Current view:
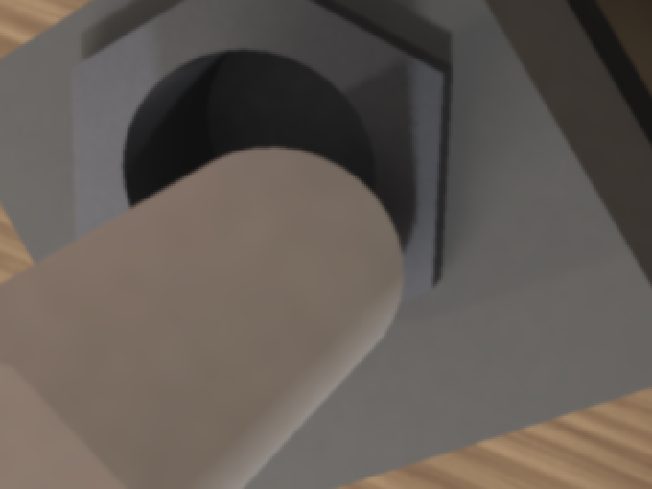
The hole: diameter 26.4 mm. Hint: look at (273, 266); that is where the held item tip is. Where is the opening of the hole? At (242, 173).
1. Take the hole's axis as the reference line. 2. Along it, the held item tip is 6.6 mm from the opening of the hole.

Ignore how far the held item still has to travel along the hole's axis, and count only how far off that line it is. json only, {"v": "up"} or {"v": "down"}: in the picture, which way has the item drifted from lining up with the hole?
{"v": "down"}
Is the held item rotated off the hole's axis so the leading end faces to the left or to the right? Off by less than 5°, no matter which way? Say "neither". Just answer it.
neither
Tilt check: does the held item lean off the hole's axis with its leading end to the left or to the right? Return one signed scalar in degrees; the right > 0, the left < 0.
0
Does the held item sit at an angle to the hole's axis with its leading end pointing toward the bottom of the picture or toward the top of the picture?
Down
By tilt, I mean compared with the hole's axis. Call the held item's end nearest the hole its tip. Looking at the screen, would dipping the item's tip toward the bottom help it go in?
No
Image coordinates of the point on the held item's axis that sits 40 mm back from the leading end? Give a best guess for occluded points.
(118, 389)
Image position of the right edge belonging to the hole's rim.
(373, 197)
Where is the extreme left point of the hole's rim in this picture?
(123, 152)
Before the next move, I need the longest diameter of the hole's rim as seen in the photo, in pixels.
256 px
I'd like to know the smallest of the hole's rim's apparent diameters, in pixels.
239 px
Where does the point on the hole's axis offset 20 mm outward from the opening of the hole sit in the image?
(173, 223)
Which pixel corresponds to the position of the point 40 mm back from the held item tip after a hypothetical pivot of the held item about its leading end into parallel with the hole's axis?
(120, 405)
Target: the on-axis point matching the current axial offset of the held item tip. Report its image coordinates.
(221, 188)
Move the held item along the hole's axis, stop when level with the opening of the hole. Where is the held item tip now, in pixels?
(293, 248)
